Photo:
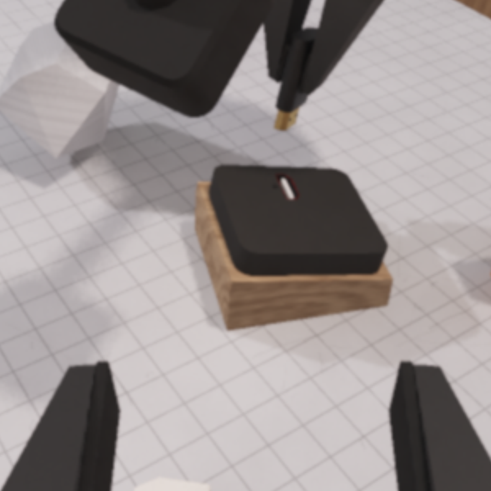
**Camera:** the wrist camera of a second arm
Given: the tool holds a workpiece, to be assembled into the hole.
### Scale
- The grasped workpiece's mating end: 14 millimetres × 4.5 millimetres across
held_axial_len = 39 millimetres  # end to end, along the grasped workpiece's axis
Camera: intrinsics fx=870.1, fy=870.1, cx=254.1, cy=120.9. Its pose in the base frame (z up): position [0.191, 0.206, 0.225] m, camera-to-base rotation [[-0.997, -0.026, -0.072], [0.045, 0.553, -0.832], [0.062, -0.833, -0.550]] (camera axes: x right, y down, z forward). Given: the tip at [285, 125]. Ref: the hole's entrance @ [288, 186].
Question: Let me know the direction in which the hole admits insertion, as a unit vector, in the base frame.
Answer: [0.16, 0.04, -0.99]

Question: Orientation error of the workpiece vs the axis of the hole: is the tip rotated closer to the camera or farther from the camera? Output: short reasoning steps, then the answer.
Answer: If it were straight, the workpiece would be seen about 60° from end-on
It's seen about 67° from end-on
Its tail end leans 67 - 60 = 7° farther from the camera, so its tip points closer to the camera
Answer: Closer

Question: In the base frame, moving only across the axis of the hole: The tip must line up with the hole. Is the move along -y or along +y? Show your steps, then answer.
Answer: Move right ≈ 7.5 mm, along [-0.96, 0.24, -0.15]
Move farther from the camera ≈ -27.1 mm, along [-0.23, -0.97, -0.07]
y: 7.5 × 0.24 + -27.1 × -0.97 = 28.1 mm
Answer: +y

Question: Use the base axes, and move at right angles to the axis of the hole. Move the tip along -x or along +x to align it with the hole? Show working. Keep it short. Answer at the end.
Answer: Move right ≈ 7.5 mm, along [-0.96, 0.24, -0.15]
Move farther from the camera ≈ -27.1 mm, along [-0.23, -0.97, -0.07]
x: 7.5 × -0.96 + -27.1 × -0.23 = -1.0 mm
Answer: -x

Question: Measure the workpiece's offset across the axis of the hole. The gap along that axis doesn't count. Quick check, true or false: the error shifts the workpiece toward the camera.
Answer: False

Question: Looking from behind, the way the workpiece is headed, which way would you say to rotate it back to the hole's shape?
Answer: Counterclockwise.

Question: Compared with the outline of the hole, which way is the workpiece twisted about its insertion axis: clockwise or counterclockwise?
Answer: It's twisted clockwise.

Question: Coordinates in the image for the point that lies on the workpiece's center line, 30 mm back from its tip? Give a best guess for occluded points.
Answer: [303, 54]

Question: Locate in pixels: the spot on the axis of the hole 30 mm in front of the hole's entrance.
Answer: [308, 118]

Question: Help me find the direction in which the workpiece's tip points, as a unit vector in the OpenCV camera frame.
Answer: [-0.21, 0.89, 0.40]

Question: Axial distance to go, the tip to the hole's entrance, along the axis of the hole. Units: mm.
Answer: 9.3 mm

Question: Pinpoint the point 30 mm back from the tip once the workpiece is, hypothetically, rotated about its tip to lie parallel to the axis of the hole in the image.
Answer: [304, 58]

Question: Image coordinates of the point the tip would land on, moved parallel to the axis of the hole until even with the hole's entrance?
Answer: [280, 144]

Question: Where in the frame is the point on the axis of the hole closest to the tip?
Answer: [294, 166]
